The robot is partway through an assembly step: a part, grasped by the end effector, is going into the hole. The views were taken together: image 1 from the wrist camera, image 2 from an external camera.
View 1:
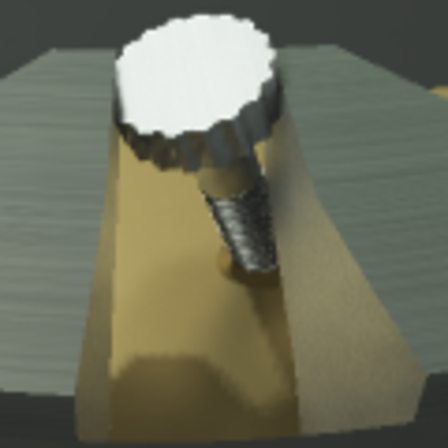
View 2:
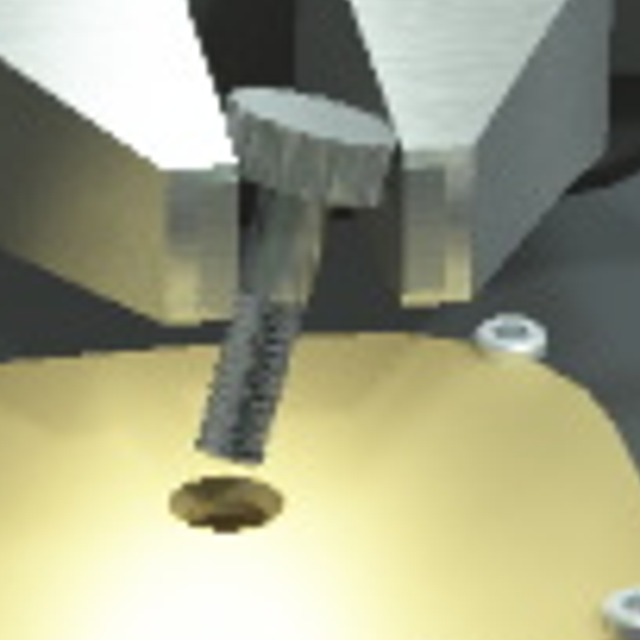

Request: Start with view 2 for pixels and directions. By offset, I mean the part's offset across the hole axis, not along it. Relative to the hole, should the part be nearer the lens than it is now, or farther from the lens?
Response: Nearer
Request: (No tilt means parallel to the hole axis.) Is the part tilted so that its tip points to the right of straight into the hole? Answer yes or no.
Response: no
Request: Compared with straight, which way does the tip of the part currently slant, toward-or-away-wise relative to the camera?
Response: Toward the camera
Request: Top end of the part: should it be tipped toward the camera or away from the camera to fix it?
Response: toward
